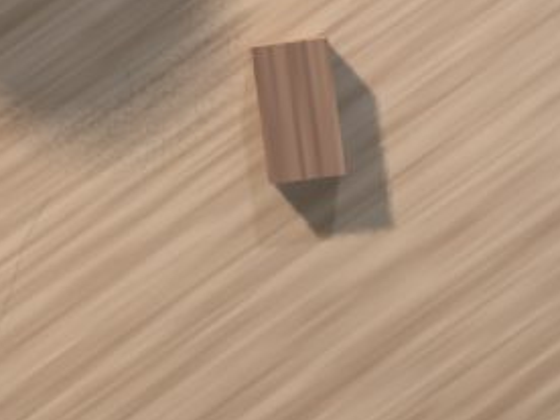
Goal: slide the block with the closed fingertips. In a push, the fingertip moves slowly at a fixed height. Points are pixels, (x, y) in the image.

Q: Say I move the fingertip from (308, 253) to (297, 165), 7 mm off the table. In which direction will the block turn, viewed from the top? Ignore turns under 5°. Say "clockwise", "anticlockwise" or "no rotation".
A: no rotation
